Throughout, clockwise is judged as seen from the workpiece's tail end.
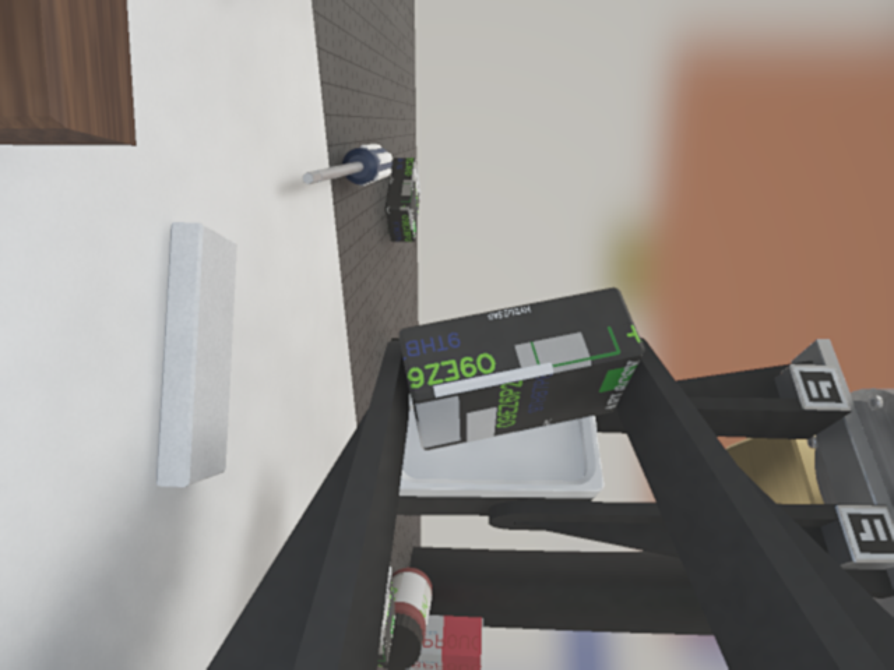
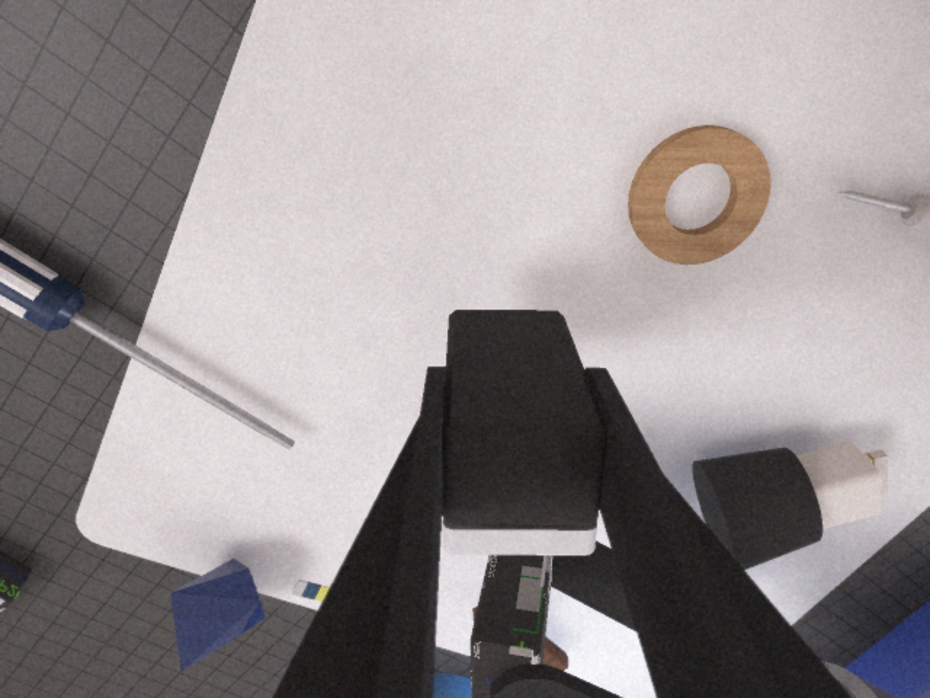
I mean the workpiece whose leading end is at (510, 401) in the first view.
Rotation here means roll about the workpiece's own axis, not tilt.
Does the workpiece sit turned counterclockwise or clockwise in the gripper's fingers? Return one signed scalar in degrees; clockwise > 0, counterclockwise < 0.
-12

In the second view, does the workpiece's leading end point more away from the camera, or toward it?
toward
